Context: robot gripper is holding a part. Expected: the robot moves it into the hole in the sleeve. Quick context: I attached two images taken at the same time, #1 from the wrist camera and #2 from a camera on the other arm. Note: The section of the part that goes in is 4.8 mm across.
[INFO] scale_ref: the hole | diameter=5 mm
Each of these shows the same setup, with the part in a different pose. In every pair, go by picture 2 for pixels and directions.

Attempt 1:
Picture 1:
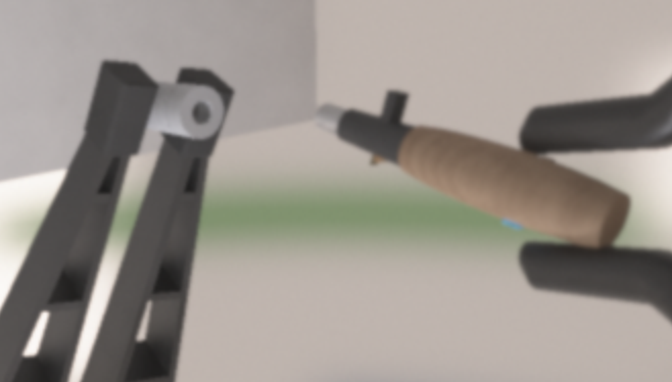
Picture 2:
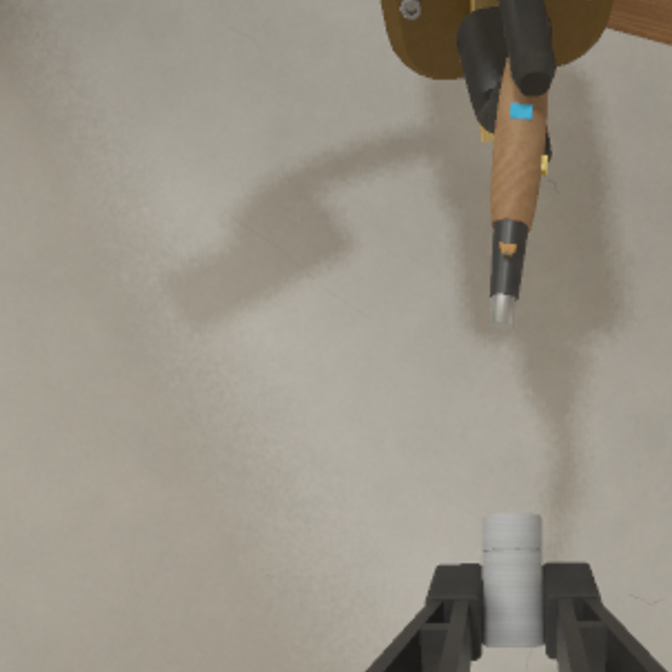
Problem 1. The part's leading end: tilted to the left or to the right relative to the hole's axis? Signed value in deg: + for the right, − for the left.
-7

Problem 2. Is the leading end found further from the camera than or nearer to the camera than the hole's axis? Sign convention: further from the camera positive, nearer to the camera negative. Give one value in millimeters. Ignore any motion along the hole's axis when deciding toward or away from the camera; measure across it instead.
3

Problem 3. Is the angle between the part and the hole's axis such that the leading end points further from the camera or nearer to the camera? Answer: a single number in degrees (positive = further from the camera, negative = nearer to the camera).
10
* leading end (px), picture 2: [501, 325]
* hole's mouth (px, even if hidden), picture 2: [511, 517]
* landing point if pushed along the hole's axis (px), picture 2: [504, 519]

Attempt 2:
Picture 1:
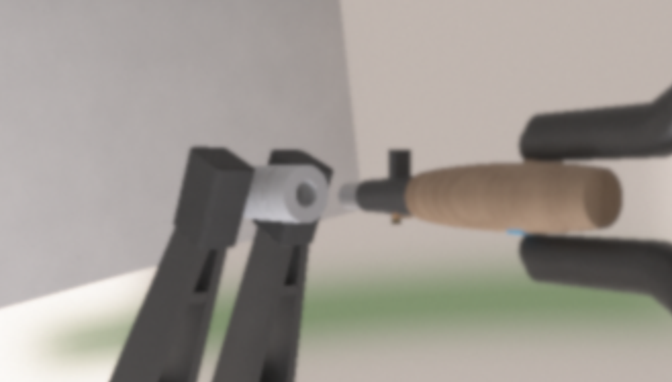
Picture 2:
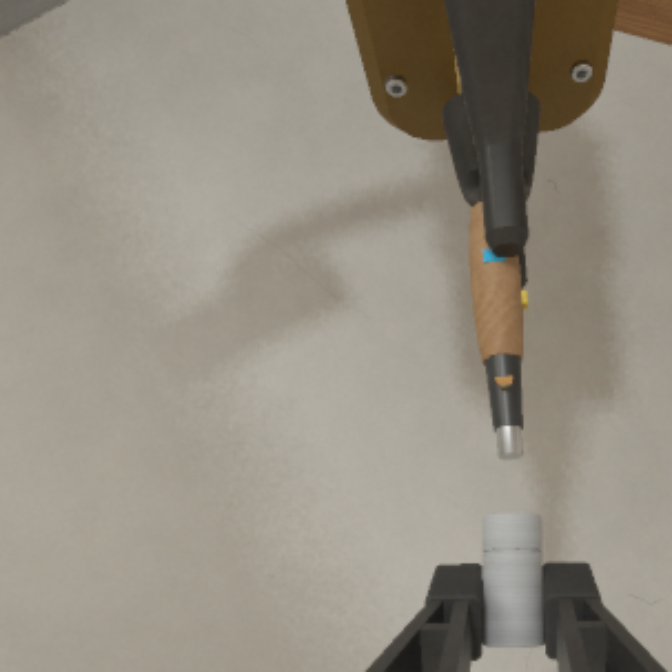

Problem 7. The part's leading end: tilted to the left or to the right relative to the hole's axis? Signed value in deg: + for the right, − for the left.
4

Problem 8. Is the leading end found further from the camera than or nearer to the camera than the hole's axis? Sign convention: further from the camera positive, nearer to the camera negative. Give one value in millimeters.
0

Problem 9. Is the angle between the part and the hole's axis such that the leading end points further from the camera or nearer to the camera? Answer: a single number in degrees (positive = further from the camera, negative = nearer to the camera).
-1
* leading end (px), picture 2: [510, 456]
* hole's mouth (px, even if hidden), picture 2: [511, 517]
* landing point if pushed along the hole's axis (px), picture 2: [511, 517]
